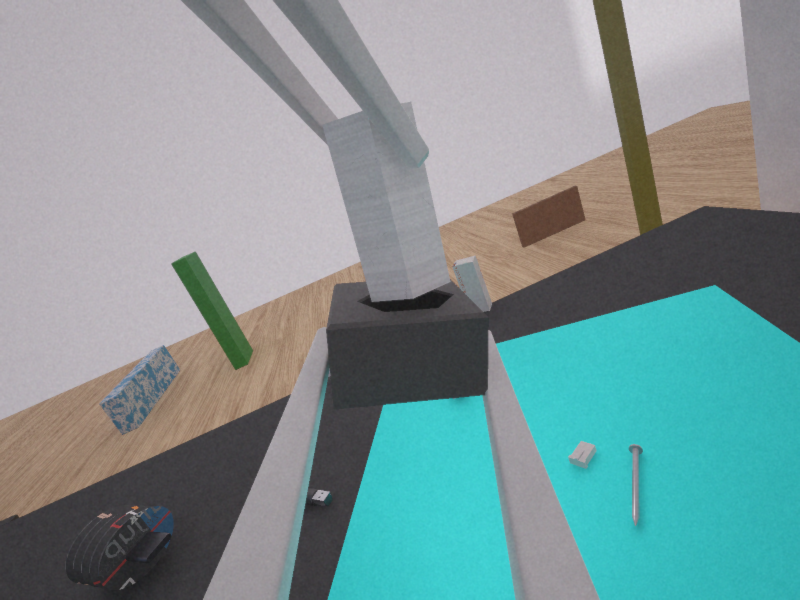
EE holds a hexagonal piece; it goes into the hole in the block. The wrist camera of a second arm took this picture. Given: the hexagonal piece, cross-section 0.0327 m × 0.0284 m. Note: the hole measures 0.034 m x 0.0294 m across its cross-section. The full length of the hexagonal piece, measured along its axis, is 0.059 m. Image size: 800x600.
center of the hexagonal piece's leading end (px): (409, 285)
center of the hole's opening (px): (405, 297)
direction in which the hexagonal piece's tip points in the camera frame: [0.24, 0.93, 0.29]
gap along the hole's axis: 3.8 mm
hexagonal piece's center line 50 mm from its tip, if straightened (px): (403, 141)
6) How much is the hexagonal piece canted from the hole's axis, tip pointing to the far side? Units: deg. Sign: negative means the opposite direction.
1.8
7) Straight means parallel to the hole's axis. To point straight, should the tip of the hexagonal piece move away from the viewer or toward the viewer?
toward
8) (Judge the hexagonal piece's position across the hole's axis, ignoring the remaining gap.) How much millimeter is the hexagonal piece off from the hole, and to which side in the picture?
1.4 mm to the right
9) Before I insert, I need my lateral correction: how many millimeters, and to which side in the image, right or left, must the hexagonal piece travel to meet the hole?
1.4 mm, left
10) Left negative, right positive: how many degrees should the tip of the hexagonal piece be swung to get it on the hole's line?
-11.2°
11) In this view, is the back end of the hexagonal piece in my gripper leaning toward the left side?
Yes
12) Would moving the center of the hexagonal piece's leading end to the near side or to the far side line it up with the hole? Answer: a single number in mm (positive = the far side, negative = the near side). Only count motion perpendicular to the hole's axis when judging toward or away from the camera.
-2.6
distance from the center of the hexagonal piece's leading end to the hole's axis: 2.9 mm
